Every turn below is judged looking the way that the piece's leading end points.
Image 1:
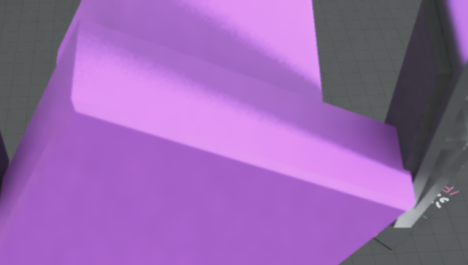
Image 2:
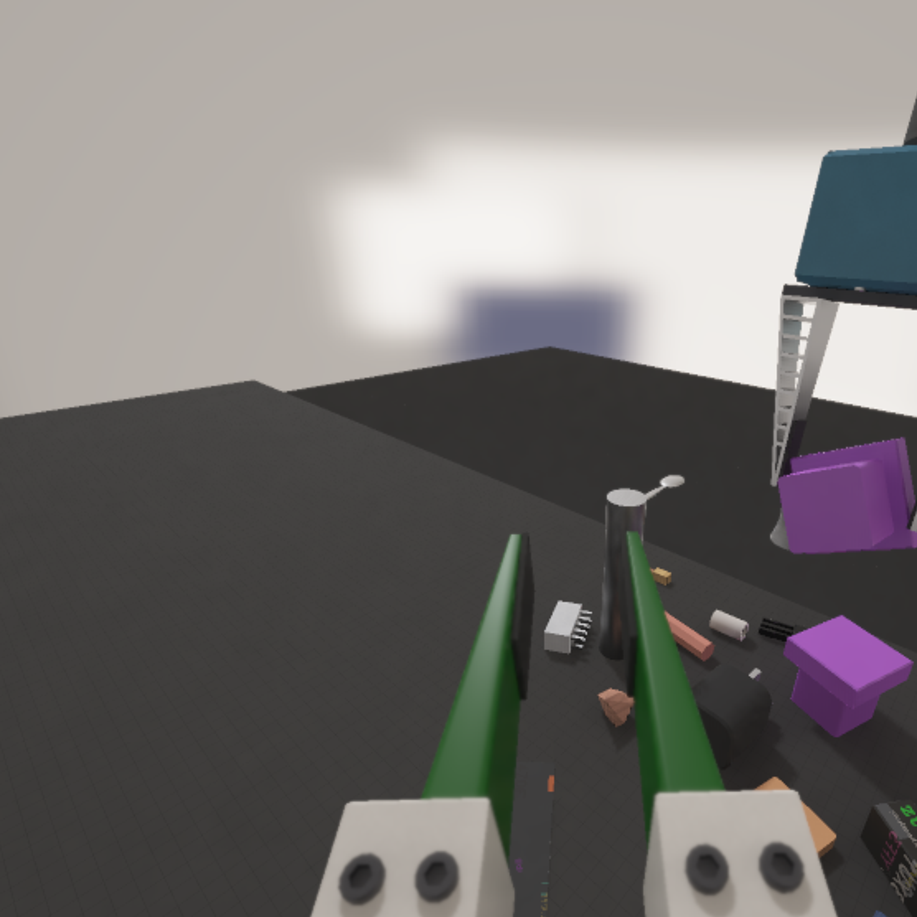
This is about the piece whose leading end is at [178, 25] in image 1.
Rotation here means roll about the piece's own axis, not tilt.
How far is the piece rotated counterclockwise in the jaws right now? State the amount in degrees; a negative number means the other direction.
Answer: -26

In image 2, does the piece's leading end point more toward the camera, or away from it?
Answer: toward

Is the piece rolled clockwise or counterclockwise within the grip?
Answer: clockwise
